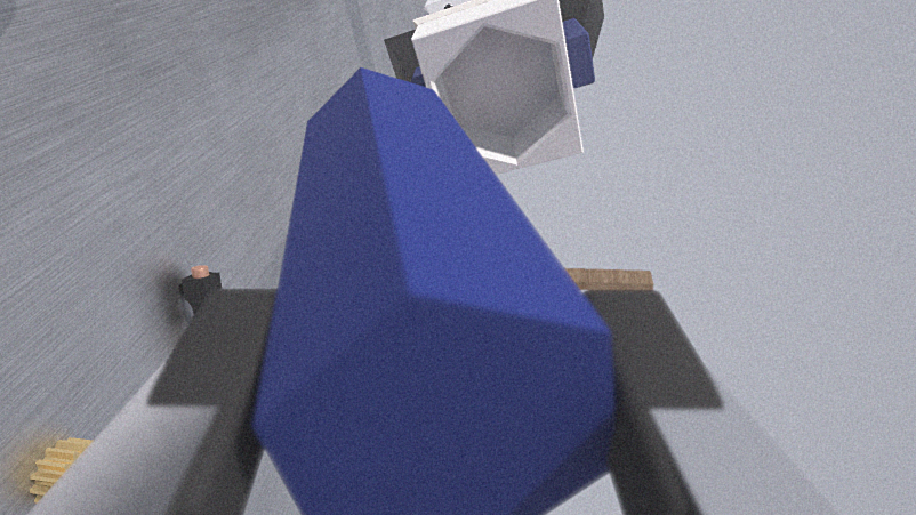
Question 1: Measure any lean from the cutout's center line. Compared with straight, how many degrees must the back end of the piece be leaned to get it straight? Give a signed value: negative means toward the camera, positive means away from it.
+6°
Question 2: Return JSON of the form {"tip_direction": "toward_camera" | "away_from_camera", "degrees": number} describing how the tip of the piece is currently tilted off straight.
{"tip_direction": "away_from_camera", "degrees": 6}
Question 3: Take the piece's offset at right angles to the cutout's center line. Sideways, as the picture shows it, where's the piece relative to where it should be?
Too far left
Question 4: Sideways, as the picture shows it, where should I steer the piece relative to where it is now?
Further right
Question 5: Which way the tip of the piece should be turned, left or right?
It should be turned to the right.
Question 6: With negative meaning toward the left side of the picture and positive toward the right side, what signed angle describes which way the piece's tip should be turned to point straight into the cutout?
+12°
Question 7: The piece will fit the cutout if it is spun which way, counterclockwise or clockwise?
counterclockwise
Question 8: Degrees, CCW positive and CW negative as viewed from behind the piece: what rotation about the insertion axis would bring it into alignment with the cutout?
6°
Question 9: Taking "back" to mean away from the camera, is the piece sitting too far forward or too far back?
too far back
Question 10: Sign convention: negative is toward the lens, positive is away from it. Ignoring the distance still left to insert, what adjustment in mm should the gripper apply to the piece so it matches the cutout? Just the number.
-6.6
